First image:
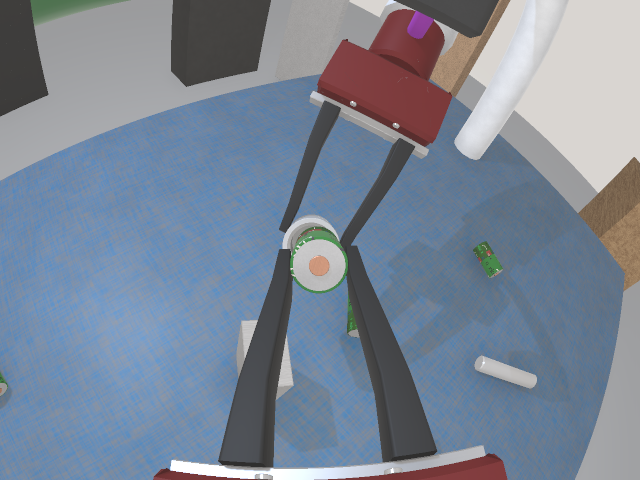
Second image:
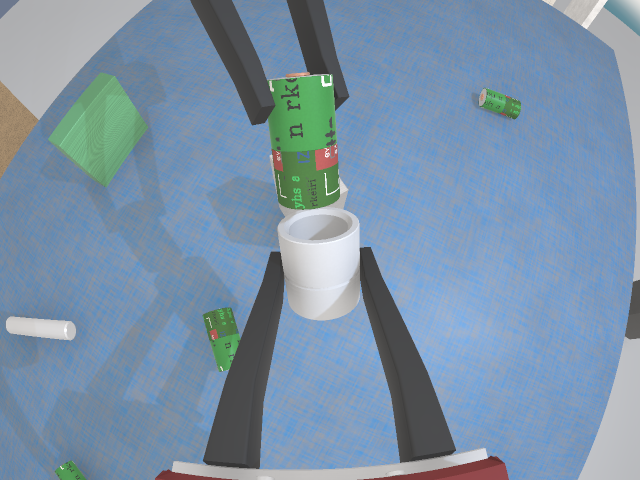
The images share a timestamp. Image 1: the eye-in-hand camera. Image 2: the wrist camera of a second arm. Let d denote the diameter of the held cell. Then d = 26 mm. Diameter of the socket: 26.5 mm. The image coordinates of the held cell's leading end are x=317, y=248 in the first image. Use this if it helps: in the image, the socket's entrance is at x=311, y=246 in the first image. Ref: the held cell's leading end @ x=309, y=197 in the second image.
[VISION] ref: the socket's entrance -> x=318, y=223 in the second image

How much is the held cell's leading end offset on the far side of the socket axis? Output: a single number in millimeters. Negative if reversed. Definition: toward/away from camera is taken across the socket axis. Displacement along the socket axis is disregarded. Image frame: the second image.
-3

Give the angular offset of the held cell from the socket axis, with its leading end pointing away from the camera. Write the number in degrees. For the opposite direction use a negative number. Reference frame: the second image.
0

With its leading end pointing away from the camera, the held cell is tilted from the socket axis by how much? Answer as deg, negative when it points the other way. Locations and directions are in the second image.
0
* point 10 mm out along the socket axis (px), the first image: x=311, y=249
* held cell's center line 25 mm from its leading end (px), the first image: x=318, y=255
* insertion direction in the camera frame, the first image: [0.00, -0.14, 0.99]
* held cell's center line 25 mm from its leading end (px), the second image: x=303, y=139
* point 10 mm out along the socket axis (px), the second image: x=316, y=202
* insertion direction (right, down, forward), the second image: [0.08, 0.87, 0.49]
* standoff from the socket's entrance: 14 mm
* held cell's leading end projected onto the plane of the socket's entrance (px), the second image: x=311, y=226
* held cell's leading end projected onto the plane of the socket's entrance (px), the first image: x=317, y=244
